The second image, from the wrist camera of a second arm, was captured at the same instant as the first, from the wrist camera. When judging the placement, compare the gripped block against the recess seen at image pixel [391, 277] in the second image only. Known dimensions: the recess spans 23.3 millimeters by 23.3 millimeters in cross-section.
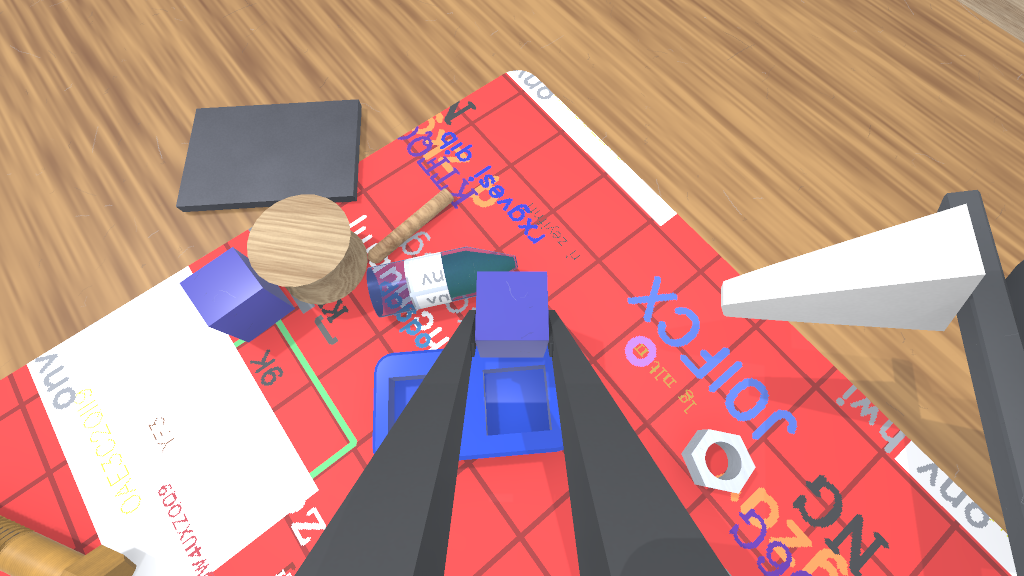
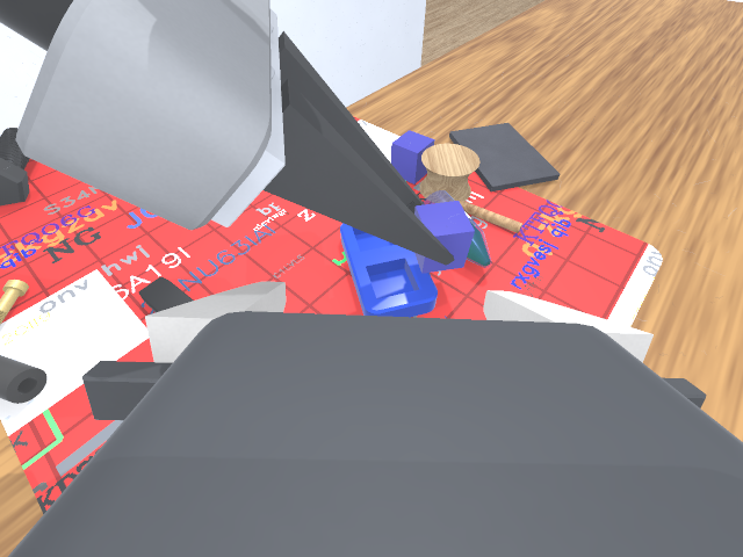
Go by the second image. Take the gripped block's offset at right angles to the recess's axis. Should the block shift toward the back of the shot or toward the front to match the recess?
Toward the front
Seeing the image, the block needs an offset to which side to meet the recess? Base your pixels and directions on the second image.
The left
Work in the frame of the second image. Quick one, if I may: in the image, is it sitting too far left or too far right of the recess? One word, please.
right
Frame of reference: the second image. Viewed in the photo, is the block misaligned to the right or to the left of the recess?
Right
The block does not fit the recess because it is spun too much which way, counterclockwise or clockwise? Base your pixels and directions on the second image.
clockwise
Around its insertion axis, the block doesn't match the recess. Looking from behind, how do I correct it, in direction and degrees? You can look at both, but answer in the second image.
Counter-clockwise by 5°
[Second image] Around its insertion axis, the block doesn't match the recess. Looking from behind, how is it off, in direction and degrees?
Clockwise by 5°
